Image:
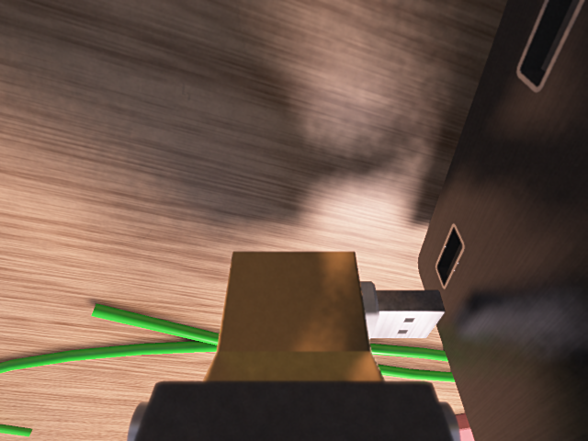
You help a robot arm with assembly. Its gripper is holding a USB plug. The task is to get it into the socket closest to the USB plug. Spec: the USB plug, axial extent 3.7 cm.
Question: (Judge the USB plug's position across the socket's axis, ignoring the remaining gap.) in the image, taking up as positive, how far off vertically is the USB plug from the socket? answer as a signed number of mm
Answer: -11 mm
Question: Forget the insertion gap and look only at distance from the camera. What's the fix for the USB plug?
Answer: Move it toward the camera.
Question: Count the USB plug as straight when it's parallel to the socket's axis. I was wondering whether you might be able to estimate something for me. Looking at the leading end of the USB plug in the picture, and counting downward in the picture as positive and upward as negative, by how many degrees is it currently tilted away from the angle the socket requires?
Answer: +2.1°
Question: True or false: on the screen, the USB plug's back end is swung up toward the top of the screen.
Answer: True
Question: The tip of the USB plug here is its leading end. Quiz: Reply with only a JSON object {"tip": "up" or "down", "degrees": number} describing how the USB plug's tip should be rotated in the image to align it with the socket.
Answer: {"tip": "up", "degrees": 2.1}
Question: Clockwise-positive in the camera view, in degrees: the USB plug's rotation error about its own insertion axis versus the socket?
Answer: 4.7°
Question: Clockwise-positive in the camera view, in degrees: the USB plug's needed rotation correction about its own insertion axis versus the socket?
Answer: -4.7°
